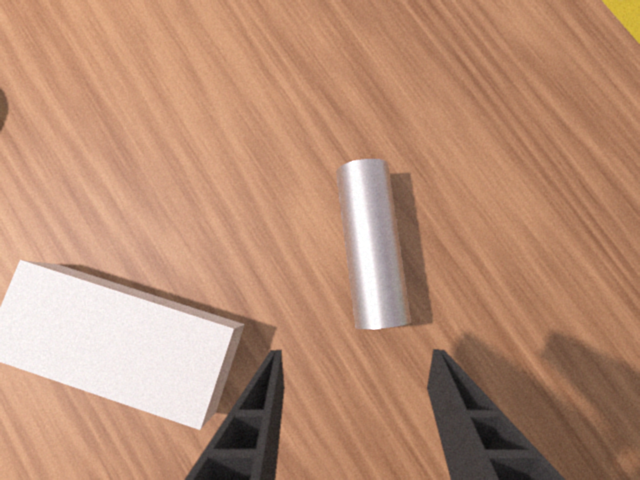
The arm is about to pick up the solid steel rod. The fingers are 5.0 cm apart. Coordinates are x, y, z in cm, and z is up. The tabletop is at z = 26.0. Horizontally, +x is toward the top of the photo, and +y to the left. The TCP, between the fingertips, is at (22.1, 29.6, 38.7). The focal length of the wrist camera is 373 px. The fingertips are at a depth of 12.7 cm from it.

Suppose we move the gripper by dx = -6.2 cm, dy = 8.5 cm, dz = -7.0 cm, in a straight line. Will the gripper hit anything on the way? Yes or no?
No

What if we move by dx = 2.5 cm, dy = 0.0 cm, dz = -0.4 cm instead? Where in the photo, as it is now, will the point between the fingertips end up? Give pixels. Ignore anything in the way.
(354, 294)

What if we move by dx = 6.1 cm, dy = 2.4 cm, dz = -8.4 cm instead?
(303, 231)

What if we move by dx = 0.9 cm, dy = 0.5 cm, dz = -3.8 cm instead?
(338, 331)

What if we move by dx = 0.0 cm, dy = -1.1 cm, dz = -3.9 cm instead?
(374, 351)

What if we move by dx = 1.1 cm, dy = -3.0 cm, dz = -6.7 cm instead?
(404, 320)

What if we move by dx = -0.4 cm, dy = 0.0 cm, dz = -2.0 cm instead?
(352, 369)

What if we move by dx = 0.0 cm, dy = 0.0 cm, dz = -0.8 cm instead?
(354, 364)
